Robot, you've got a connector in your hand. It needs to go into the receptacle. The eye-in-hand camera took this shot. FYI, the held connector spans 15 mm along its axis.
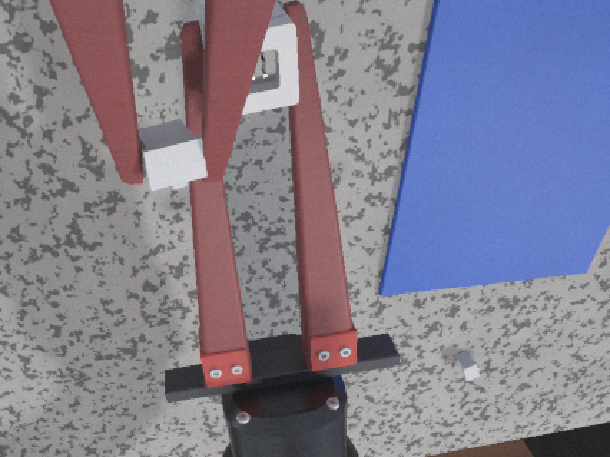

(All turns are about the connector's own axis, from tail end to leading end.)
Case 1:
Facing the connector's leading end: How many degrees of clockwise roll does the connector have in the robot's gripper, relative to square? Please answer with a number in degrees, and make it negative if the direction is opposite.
+8
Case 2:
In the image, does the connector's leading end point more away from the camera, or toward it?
Away
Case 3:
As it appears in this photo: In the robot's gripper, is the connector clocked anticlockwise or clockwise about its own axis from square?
Anticlockwise
